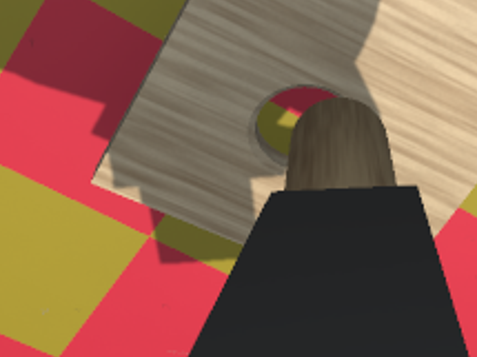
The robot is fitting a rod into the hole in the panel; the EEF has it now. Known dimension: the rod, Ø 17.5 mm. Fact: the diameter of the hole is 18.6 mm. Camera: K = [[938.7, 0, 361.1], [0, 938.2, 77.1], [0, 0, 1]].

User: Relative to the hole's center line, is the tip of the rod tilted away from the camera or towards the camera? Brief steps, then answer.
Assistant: Tip at (339, 140)
20 mm back along its center line: (340, 179)
If it were straight, that would be at (342, 209)
The difference has a component of 26.4 px towards the camera
At about 4.97 px/mm, that's 26.4 / 4.97 = 5.3 mm
Its back end leans asin(5.3 / 20) = 15° that way, so its tip points away from the camera
Answer: Away

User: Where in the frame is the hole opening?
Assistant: (305, 134)

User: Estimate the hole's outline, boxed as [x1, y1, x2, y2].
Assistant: [255, 91, 355, 174]

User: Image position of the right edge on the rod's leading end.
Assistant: (376, 140)

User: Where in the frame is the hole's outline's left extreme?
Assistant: (254, 135)

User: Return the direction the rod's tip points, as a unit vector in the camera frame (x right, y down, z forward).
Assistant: [-0.03, -0.25, 0.97]

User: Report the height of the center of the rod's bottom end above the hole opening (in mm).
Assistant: 3.3 mm

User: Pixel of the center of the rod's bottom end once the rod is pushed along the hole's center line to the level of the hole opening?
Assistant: (338, 131)
